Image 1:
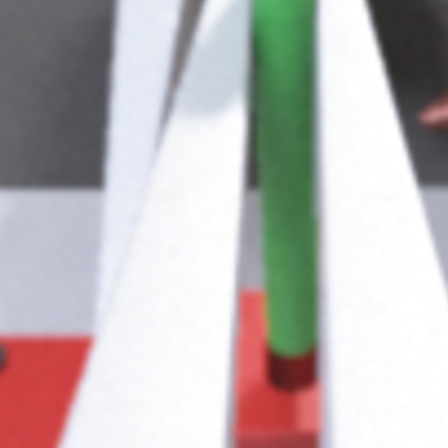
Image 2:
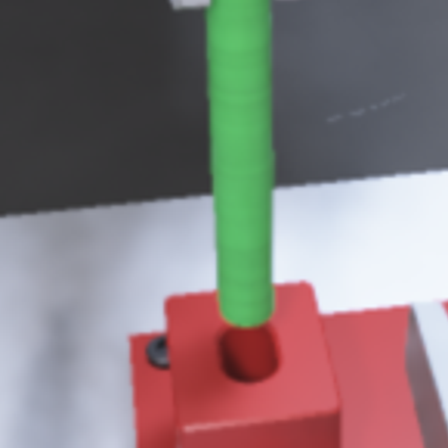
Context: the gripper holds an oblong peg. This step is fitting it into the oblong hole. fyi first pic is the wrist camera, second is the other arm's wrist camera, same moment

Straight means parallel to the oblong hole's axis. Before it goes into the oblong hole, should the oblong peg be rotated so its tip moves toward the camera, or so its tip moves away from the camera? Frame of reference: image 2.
It should be rotated so its tip moves away from the camera.
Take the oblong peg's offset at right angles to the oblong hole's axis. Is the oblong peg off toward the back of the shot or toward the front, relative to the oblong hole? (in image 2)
Toward the back
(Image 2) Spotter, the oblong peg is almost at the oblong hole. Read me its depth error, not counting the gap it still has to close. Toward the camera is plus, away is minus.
-1 mm
